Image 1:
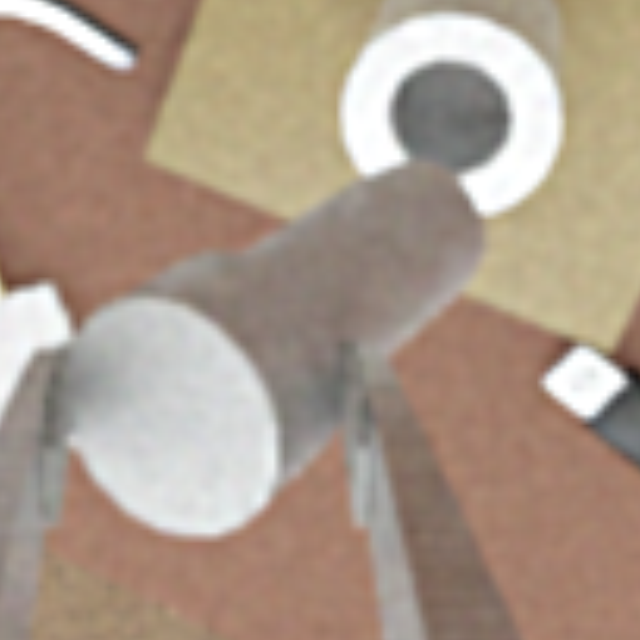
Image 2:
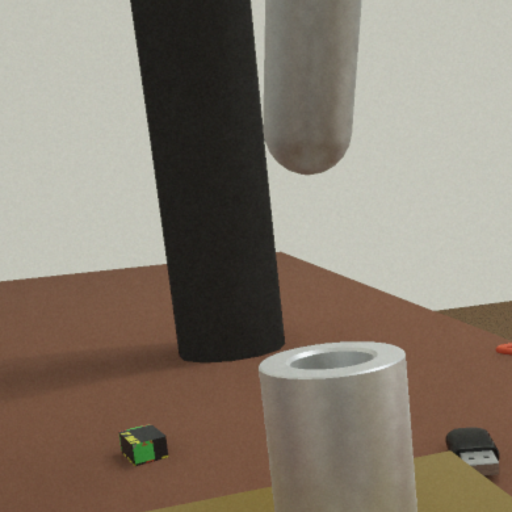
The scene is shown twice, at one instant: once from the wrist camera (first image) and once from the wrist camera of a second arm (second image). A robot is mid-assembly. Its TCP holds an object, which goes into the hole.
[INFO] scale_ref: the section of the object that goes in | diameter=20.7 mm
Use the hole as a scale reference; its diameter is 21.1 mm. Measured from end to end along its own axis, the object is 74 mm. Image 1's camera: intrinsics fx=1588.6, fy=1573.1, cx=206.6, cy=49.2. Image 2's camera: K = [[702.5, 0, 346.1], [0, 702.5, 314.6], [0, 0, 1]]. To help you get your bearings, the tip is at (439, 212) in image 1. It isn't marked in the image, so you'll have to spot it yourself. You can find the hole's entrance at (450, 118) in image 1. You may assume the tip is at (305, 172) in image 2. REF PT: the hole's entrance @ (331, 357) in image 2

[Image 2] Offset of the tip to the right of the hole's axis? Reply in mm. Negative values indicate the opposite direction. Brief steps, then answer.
Tip at (305, 172), hole at (331, 357)
Gap along the axis ≈ 45.3 mm
Pushed straight in, it lands at (323, 357)
Its miss has a component of 8.2 px left
Scale that way ≈ 4.03 px/mm
Offset = 8.2 / 4.03 = 2.0 mm
So: -2.0
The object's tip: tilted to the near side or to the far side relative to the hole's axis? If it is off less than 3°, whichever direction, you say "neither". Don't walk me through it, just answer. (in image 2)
far side
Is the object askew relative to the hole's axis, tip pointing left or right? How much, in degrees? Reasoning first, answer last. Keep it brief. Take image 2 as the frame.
Tip at (305, 172)
30 mm back along its center line: (312, 38)
If it were straight, that would be at (293, 40)
The difference has a component of 18.9 px right
At about 4.44 px/mm, that's 18.9 / 4.44 = 4.3 mm
Its rear end leans asin(4.3 / 30) = 8° that way, so its tip points left
So: 8° left
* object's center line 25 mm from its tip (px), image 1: (364, 269)
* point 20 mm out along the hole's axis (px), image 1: (440, 159)
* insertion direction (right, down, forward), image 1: [0.22, -0.28, 0.93]
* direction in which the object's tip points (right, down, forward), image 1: [0.51, -0.21, 0.83]
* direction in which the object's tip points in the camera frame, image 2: [-0.07, 0.90, 0.43]
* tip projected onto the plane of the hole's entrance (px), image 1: (460, 112)
